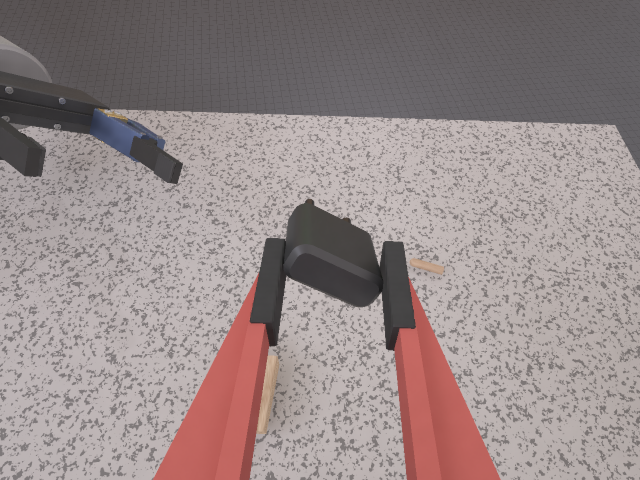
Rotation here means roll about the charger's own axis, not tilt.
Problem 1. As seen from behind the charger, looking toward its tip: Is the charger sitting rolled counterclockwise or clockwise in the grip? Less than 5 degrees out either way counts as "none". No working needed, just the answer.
clockwise
